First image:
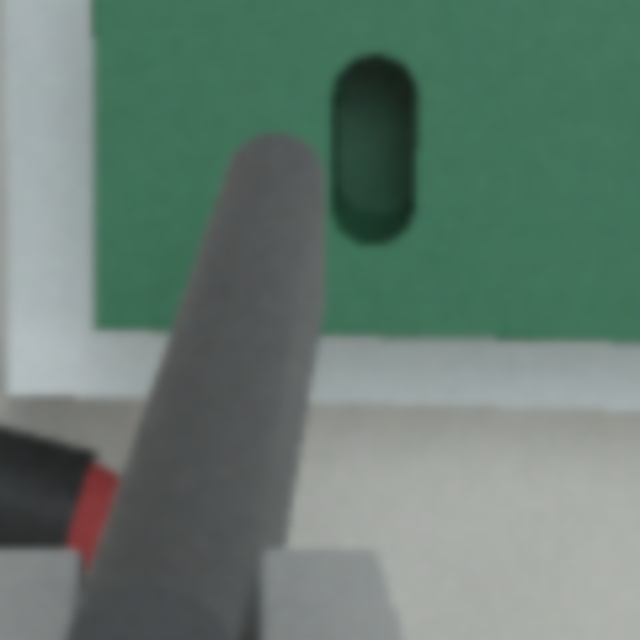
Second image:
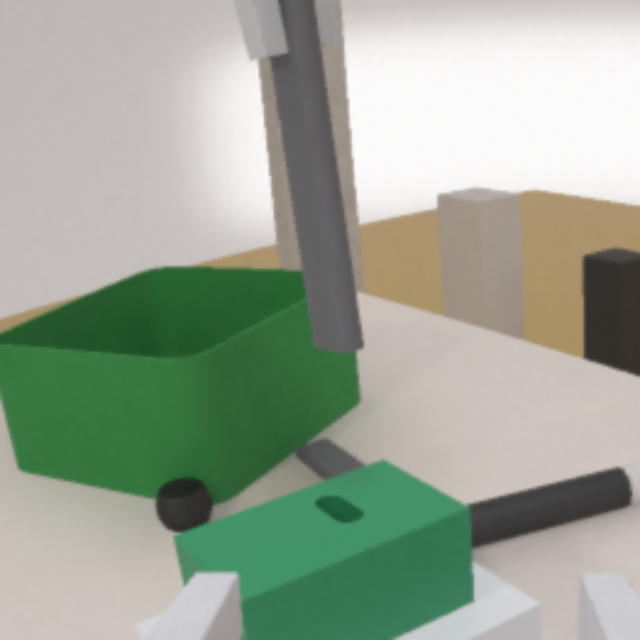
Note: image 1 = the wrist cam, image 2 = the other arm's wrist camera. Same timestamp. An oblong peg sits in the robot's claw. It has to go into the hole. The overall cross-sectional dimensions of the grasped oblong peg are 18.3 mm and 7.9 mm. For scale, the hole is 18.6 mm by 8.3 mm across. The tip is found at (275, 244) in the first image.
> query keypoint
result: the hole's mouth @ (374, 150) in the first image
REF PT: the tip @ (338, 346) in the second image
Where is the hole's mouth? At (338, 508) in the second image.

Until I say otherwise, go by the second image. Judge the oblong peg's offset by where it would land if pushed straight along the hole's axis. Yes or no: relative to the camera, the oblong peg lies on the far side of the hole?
Yes
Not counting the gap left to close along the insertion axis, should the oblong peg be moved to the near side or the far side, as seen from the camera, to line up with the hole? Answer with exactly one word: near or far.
near
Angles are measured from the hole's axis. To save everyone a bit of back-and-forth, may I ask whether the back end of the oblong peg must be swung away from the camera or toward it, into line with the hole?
Toward
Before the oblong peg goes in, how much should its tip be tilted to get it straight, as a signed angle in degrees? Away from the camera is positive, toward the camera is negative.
+5°
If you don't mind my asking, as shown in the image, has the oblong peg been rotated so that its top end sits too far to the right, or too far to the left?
Its top end sits 3° too far to the left.
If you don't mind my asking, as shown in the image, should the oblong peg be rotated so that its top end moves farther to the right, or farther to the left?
Its top end should move 3° farther to the right.
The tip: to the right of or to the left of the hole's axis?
Right
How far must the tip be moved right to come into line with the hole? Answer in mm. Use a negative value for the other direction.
-4.8
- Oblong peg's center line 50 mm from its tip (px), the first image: (224, 453)
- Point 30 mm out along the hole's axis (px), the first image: (364, 194)
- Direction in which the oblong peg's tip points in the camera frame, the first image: [0.08, -0.31, 0.95]
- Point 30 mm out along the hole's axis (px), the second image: (327, 407)
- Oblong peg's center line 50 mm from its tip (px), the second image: (310, 157)
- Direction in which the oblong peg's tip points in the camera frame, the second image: [0.12, 0.91, 0.39]
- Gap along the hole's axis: 44.8 mm
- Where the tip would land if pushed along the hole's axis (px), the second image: (355, 498)
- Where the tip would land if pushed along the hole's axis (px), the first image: (305, 170)
